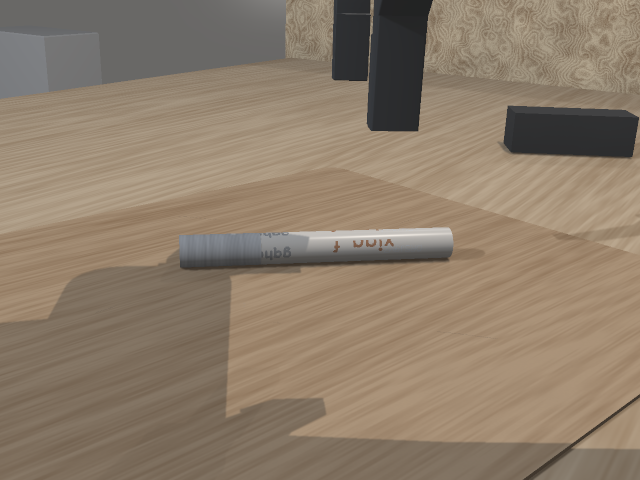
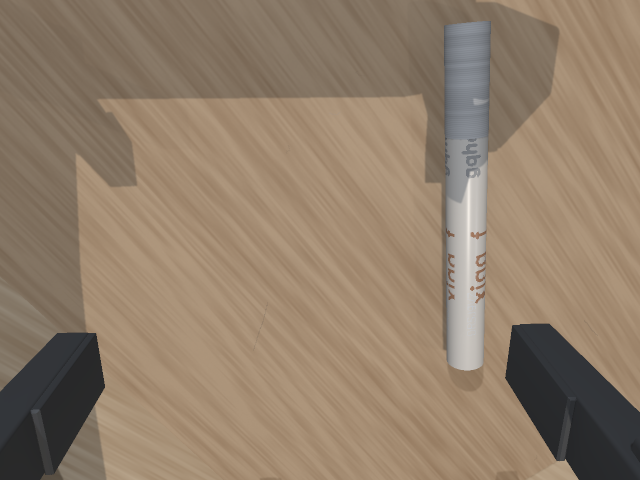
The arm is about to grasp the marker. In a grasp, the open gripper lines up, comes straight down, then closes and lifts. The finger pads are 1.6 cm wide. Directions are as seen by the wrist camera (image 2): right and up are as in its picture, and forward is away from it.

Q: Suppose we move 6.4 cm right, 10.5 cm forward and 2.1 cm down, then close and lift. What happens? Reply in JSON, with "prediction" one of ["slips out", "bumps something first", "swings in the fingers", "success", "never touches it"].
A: {"prediction": "success"}
